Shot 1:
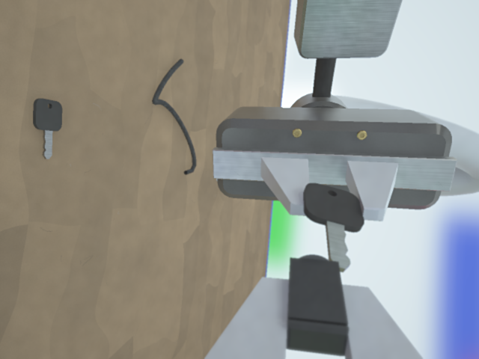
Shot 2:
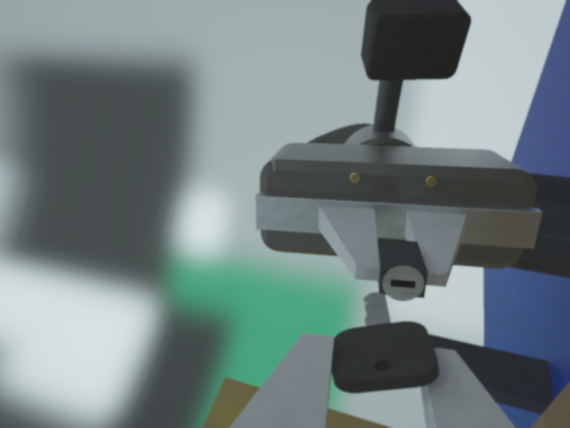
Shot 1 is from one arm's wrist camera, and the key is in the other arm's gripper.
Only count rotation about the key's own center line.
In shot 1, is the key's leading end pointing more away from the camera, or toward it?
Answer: Toward
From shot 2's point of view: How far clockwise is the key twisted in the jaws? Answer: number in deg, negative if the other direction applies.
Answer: -15
